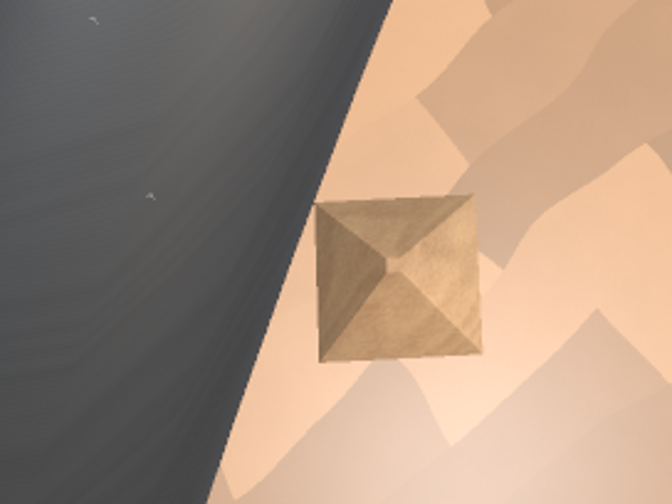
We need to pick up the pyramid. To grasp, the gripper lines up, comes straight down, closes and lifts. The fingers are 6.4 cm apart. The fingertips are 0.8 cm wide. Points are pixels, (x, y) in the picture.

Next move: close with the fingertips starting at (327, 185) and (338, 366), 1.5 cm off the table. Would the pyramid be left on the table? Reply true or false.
true
